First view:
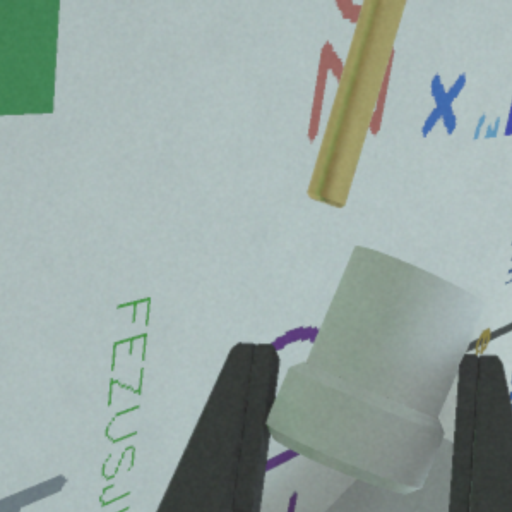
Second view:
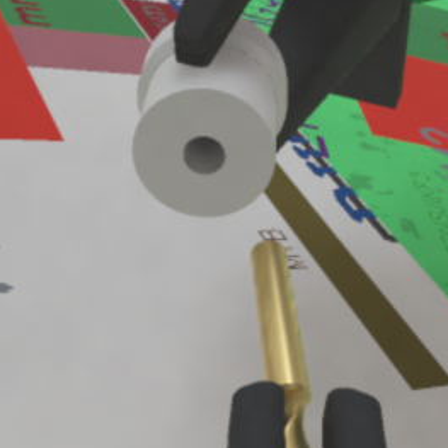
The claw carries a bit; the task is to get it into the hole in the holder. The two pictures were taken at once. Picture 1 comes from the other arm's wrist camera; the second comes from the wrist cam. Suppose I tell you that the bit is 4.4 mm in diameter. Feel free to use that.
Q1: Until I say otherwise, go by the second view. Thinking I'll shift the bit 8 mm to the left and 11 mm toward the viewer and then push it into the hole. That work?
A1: No. Swing the bit's tail end 5.9° to the left and 4.4° toward the viewer, pivoting on its leading end. Then make that move, and guide it straight in.
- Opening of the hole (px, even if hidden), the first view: [420, 276]
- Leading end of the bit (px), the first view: [324, 203]
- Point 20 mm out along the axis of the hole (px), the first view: [488, 118]
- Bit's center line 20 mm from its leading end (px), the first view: [378, 23]
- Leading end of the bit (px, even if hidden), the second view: [268, 252]
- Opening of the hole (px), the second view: [204, 155]
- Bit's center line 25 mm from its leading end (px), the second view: [290, 406]
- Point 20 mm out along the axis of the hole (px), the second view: [190, 248]
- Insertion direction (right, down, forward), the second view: [-0.02, -0.54, 0.84]
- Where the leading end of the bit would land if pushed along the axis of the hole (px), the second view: [268, 241]
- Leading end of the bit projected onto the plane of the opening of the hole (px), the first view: [315, 224]
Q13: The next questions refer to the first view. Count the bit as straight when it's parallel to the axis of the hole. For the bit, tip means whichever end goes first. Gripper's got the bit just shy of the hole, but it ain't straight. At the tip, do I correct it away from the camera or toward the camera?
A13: Toward
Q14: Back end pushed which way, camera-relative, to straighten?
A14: Away from the camera.
